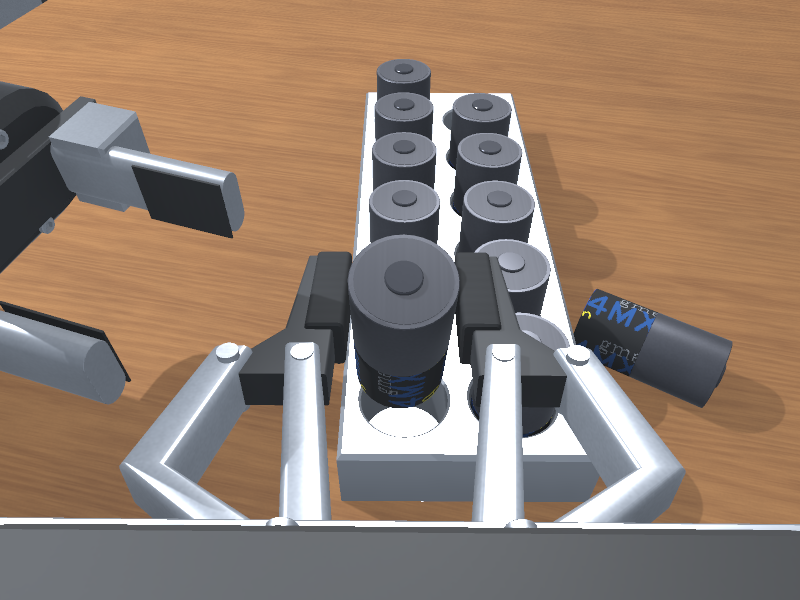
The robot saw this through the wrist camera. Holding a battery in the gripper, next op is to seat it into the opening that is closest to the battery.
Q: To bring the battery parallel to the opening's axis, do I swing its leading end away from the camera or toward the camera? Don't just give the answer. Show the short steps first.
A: If it were straight, the battery would be seen about 39° from end-on
It's seen about 24° from end-on
Its upper end leans 39 - 24 = 15° toward the camera, so its leading end points away from the camera
Final answer: toward
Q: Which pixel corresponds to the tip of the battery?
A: (399, 367)
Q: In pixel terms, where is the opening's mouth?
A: (404, 397)
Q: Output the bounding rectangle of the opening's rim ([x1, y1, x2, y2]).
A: [360, 364, 447, 435]
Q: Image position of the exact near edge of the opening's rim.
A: (403, 435)
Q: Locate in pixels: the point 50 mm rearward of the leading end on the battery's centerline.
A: (403, 279)
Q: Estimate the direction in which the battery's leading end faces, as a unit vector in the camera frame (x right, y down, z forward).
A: [-0.02, 0.50, 0.87]
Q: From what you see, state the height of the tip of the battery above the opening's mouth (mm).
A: 15.5 mm
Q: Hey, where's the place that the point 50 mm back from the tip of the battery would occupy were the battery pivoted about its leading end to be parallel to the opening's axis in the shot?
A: (401, 238)
